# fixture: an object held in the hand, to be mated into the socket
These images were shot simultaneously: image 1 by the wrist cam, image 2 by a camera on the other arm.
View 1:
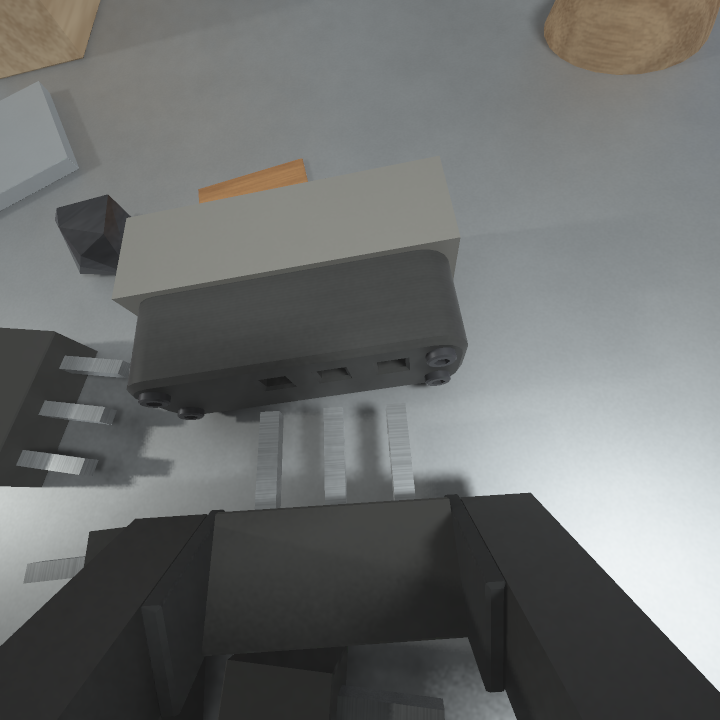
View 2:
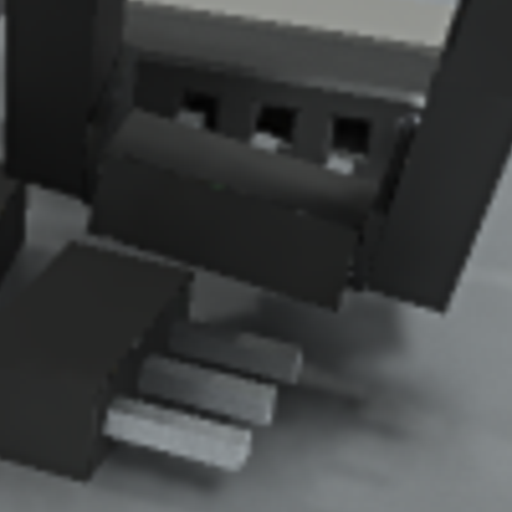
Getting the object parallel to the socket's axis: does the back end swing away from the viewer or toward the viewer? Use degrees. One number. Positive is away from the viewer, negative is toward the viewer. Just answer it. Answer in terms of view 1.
2
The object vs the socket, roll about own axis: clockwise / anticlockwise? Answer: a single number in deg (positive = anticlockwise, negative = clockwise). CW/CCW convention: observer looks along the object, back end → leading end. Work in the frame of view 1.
-7
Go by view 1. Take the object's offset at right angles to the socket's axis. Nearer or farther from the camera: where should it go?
nearer
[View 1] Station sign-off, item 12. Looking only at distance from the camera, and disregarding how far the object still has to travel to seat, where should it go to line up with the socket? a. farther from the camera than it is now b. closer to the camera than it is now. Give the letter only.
b
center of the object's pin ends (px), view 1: (333, 410)
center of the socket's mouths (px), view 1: (332, 375)
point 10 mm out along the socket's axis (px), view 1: (336, 424)
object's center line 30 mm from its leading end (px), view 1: (338, 589)
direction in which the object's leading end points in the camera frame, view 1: [-0.06, -0.92, 0.40]
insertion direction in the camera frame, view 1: [-0.10, -0.93, 0.36]
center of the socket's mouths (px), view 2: (273, 125)
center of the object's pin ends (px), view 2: (264, 146)
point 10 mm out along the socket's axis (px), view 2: (265, 149)
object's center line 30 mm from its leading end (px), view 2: (228, 216)
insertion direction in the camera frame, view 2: [0.21, -0.44, 0.87]
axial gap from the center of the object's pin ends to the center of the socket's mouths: 7 mm
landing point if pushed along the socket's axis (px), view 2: (270, 130)
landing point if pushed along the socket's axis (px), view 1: (331, 377)
